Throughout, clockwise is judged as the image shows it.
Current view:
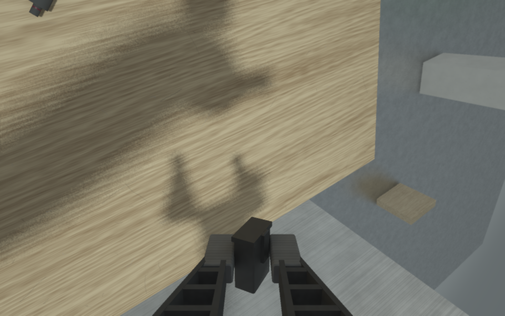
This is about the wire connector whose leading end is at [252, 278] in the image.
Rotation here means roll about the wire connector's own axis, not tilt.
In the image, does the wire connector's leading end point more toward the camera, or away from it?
Away
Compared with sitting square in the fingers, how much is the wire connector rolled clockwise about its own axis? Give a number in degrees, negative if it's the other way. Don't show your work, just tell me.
26
